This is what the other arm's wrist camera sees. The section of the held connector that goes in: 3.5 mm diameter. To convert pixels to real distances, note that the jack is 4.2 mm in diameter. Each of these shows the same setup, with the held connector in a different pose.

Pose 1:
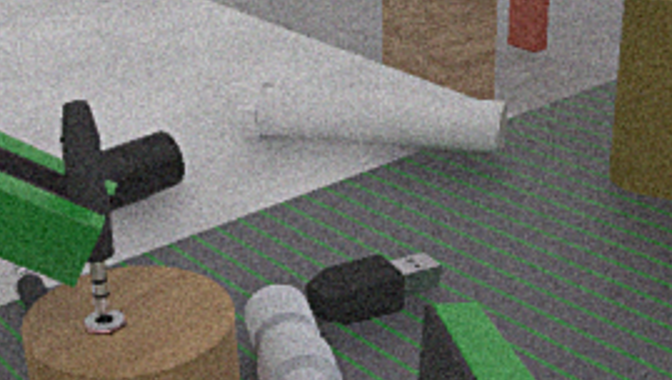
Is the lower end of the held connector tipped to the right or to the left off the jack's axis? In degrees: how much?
0 degrees
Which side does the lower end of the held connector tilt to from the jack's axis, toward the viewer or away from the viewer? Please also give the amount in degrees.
0 degrees
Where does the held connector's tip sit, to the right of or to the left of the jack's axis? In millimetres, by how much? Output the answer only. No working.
0.0 mm

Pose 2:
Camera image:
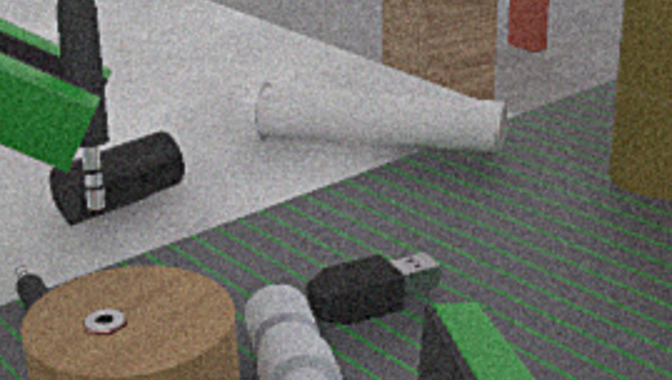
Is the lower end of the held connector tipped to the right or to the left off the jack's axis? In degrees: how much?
2 degrees left
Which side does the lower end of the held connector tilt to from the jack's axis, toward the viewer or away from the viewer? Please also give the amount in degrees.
5 degrees toward
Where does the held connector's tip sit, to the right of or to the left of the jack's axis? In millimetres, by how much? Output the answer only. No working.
1.4 mm right

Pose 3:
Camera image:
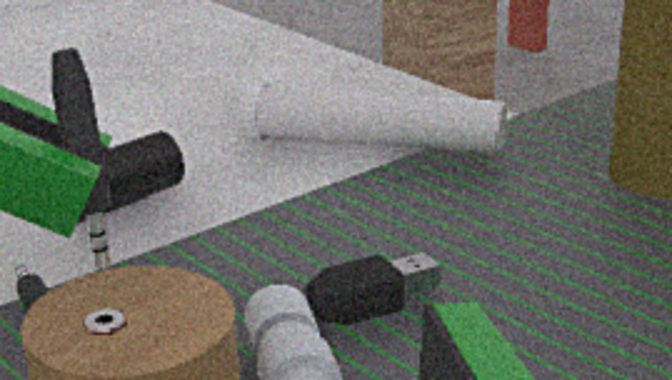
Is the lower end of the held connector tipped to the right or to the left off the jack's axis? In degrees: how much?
2 degrees right
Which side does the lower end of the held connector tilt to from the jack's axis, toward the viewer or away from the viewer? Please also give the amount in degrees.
2 degrees toward
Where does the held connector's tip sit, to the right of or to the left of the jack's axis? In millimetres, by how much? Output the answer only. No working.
1.2 mm right

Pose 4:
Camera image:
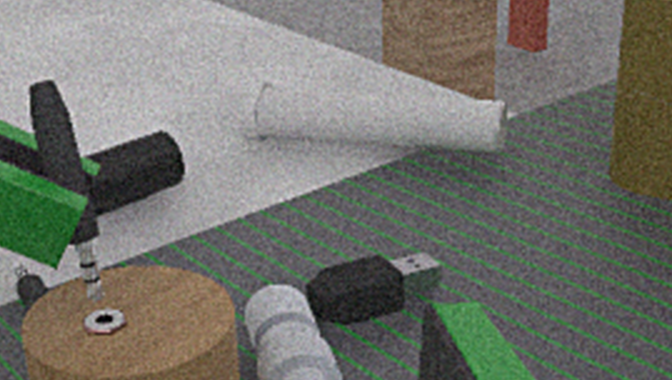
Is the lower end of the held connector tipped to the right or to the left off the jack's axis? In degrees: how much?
6 degrees right
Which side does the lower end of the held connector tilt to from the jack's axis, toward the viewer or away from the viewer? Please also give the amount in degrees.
8 degrees toward
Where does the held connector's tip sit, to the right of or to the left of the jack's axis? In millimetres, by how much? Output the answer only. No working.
1.0 mm left

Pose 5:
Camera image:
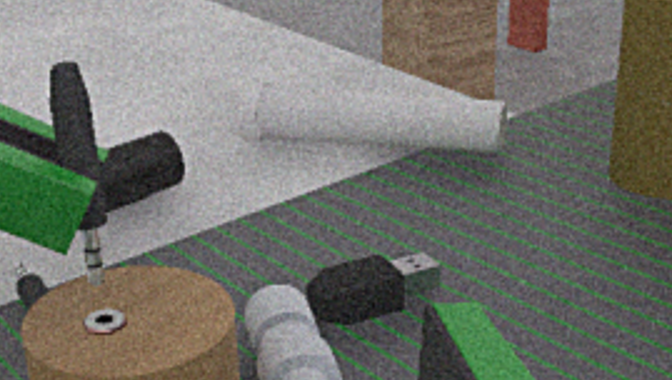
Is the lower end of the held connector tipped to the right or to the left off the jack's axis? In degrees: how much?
1 degree right
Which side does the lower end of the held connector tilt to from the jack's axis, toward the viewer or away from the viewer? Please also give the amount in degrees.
1 degree toward
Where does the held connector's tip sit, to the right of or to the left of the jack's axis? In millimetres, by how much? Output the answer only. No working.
0.5 mm left

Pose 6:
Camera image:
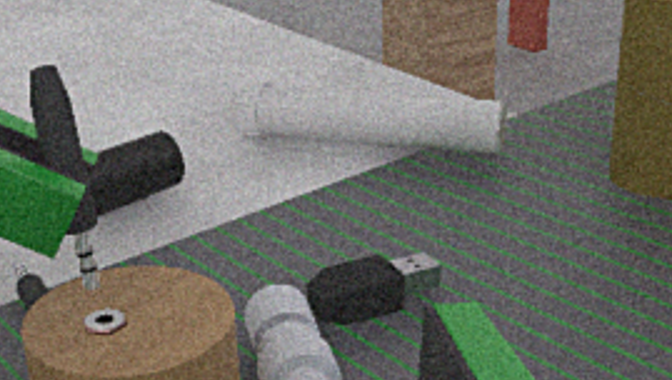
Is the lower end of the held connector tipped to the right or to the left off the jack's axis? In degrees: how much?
5 degrees right
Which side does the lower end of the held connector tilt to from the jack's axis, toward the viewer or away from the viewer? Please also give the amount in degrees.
3 degrees toward
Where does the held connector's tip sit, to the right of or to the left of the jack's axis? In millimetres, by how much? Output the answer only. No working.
1.6 mm left

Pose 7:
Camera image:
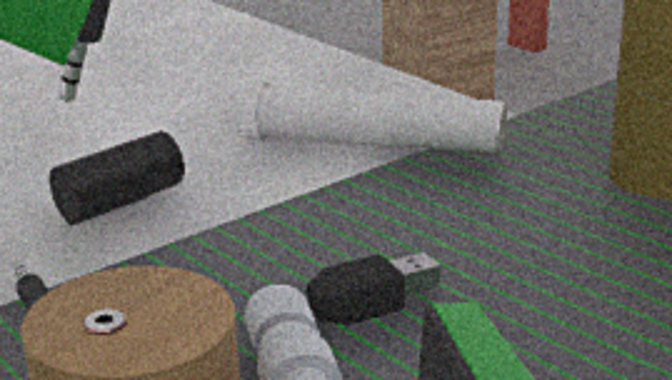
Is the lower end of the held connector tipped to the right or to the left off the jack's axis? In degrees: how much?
18 degrees left
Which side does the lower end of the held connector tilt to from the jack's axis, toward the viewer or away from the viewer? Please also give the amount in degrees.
11 degrees away
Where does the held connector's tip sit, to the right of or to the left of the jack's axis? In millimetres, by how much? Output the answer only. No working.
1.7 mm left
